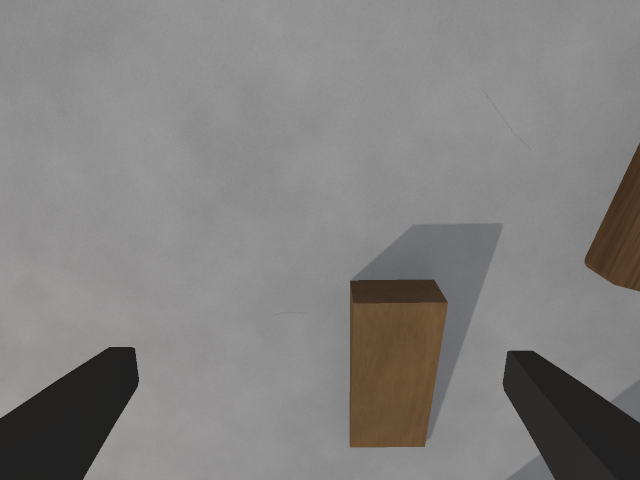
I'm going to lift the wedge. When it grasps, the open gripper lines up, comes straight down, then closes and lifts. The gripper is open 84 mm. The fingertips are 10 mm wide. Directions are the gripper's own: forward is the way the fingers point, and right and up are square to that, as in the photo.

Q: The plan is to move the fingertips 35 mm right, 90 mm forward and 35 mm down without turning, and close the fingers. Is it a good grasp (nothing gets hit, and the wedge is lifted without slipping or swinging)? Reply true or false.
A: true

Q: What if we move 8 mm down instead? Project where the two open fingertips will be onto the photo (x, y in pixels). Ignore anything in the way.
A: [140, 392] and [500, 395]

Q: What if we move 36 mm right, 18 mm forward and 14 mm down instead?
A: [298, 372] and [605, 375]

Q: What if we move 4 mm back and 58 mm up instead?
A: [91, 99] and [554, 103]
